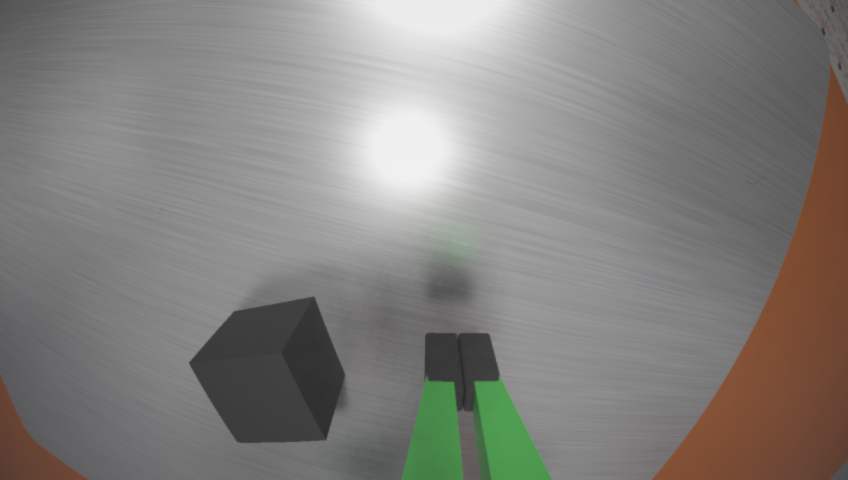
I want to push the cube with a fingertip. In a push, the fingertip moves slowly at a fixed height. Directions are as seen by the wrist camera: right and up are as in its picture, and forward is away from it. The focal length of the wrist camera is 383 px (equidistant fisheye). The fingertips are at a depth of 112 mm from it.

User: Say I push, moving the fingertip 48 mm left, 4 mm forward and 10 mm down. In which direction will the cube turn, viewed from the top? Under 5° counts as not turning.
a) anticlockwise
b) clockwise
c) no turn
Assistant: c
